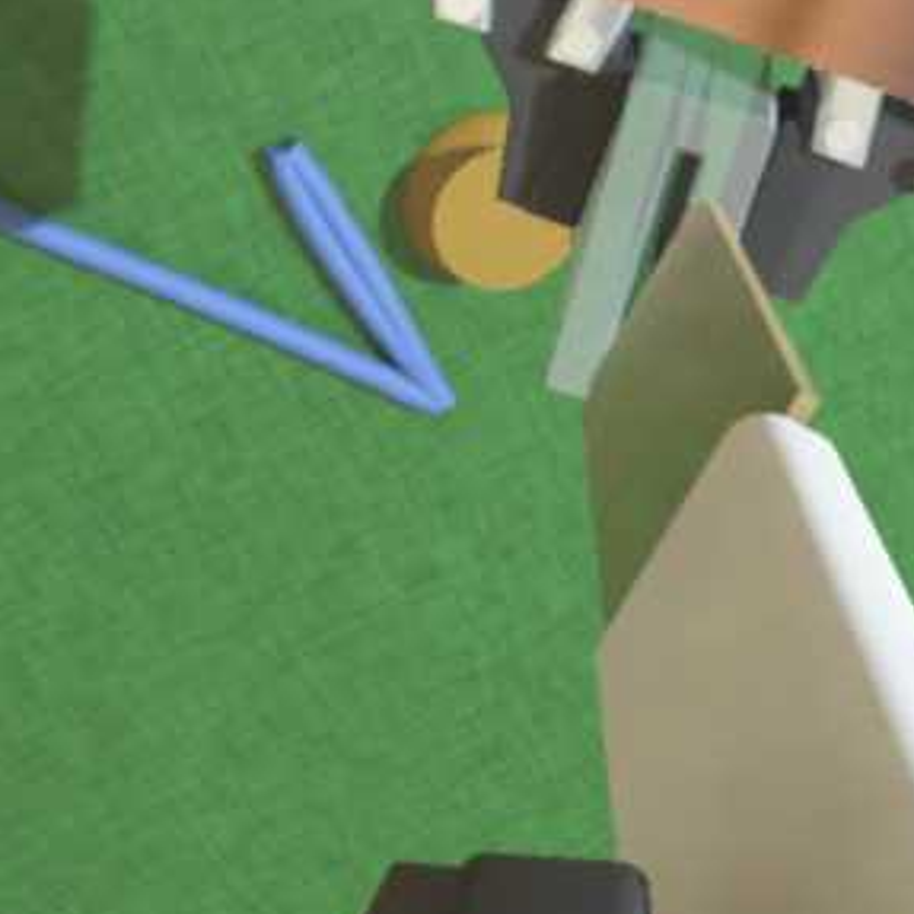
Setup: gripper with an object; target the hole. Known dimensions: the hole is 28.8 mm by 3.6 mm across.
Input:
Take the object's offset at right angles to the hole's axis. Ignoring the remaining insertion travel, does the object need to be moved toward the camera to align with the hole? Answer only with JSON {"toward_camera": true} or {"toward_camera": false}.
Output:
{"toward_camera": false}

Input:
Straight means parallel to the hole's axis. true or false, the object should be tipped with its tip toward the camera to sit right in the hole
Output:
true

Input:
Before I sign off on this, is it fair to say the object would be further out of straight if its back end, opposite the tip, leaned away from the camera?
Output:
No

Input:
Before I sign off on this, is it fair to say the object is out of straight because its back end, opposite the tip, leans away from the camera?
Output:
No

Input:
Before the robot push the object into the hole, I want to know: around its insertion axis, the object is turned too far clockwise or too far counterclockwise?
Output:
Too far clockwise

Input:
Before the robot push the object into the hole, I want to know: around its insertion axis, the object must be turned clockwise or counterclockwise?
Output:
Counterclockwise

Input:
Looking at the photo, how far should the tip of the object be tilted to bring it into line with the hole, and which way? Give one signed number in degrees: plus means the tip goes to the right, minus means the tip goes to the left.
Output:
6.1°

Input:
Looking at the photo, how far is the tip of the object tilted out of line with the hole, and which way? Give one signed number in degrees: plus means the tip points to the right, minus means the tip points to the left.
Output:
-6.1°
